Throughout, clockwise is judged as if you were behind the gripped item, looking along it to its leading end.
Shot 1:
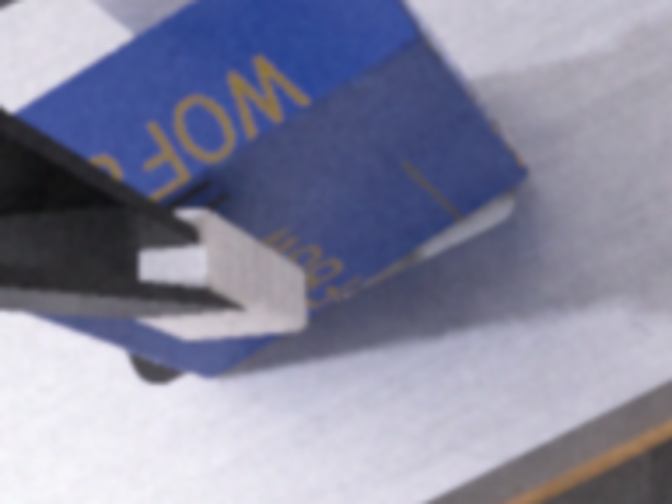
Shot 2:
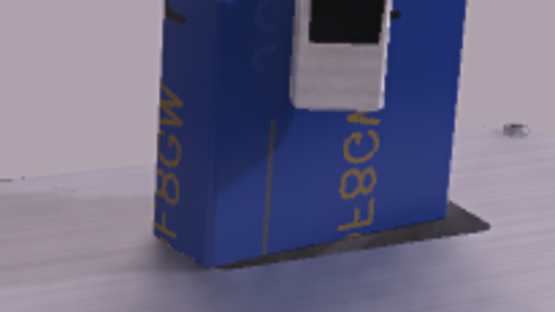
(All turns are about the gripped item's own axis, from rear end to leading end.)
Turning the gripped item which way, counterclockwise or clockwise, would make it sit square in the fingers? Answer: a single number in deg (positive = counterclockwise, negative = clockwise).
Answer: -29.0
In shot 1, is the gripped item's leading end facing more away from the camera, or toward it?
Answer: Away
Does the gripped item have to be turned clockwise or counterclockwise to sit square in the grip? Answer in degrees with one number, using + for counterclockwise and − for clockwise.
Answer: -29.0
